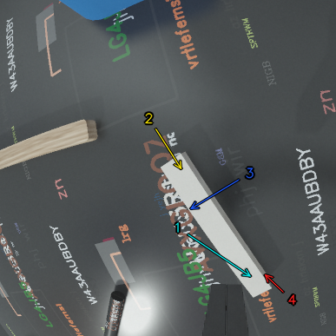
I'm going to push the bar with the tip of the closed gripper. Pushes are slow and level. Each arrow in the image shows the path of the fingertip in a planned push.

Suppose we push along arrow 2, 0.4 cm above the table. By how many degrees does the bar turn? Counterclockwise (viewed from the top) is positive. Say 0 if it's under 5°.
0

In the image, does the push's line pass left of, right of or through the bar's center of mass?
Through it

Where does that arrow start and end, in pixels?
From [155, 128] to [181, 168]
